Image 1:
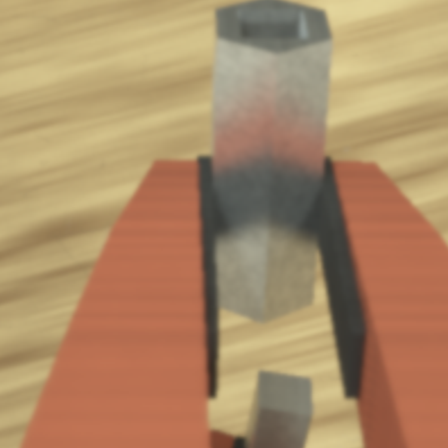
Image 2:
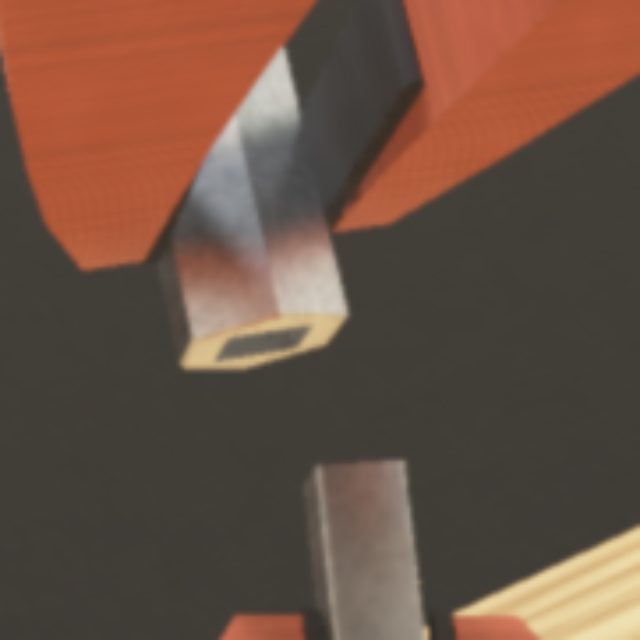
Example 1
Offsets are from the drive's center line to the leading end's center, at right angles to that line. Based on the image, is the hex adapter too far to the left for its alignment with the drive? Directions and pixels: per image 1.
Yes
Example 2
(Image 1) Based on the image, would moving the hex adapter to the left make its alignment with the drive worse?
Yes
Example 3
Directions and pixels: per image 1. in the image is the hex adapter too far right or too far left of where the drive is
too far left
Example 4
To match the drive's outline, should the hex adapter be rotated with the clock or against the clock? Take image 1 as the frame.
with
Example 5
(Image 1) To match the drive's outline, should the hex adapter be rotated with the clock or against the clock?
with
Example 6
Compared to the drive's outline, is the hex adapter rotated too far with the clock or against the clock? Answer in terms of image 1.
against
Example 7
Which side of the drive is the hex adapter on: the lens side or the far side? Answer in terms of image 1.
the far side
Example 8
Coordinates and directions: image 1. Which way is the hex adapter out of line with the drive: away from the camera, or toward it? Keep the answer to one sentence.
It is out of line away from the camera.
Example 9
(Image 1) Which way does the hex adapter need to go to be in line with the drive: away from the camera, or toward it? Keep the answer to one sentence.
It needs to go toward the camera.
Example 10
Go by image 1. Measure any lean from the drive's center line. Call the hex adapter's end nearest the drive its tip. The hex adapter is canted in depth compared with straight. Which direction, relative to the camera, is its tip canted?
Away from the camera
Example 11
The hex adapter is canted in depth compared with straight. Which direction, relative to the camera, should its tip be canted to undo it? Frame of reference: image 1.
Toward the camera
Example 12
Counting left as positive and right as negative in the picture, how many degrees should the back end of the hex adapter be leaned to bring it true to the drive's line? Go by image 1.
-7°
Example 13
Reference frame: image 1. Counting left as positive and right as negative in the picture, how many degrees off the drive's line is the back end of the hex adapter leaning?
7°
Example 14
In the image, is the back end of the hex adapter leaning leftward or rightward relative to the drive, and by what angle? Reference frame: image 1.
Leftward, 7°
